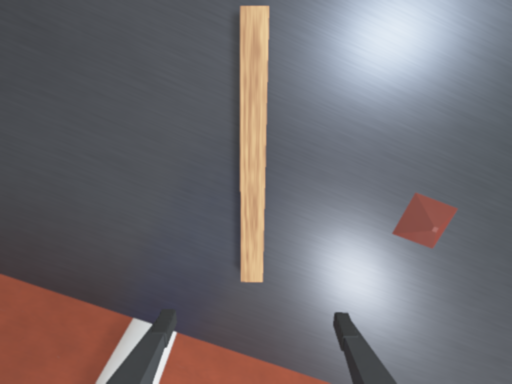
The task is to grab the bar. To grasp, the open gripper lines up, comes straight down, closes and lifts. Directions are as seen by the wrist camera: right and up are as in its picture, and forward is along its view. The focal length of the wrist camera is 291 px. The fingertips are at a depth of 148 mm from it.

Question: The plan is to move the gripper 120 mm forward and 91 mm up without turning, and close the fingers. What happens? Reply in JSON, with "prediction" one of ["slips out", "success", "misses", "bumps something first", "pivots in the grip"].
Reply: {"prediction": "success"}

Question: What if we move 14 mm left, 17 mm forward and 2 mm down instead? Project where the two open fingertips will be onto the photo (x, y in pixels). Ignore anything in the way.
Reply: (159, 306) and (300, 308)

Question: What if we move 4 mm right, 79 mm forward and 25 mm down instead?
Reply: (208, 305) and (311, 307)

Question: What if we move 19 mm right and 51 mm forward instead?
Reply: (224, 284) and (341, 286)

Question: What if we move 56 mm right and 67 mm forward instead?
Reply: (276, 277) and (384, 279)

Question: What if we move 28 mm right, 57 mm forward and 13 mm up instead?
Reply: (238, 263) and (352, 265)

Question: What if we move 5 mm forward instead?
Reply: (179, 311) and (330, 314)

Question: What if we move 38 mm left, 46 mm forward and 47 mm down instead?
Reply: (138, 357) and (257, 359)

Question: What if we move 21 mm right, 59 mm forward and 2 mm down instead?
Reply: (228, 283) and (340, 284)
